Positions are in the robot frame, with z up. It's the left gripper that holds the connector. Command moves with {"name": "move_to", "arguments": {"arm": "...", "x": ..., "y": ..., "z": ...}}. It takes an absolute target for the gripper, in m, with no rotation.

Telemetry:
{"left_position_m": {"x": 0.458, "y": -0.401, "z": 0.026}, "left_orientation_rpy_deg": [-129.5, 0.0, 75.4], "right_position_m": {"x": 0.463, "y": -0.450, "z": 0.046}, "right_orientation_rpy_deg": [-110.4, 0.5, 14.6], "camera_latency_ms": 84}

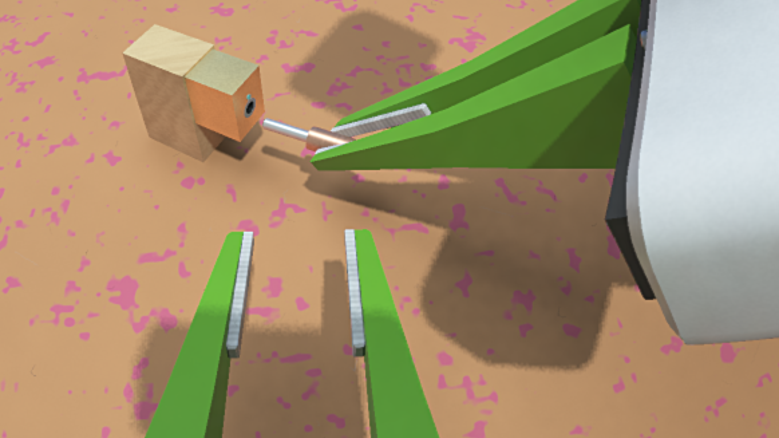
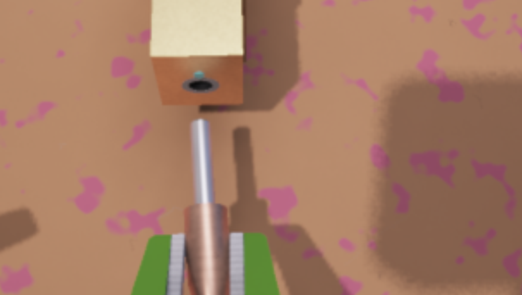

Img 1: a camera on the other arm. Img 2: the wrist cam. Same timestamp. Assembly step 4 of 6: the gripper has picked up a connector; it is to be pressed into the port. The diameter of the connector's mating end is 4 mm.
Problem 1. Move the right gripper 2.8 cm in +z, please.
{"name": "move_to", "arguments": {"arm": "right", "x": 0.463, "y": -0.450, "z": 0.074}}
